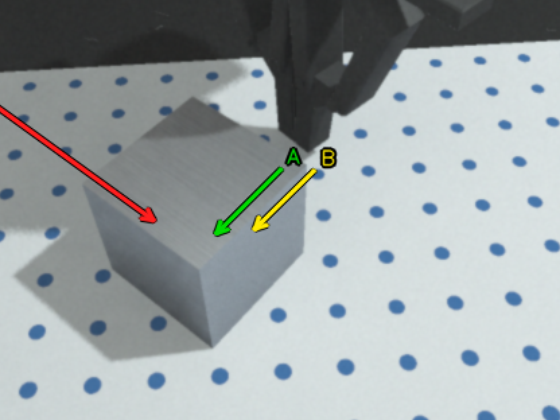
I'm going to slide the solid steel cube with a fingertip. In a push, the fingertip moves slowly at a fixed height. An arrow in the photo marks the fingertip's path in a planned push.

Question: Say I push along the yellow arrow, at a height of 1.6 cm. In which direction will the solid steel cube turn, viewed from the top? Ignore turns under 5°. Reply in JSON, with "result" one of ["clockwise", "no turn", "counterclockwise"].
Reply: {"result": "clockwise"}
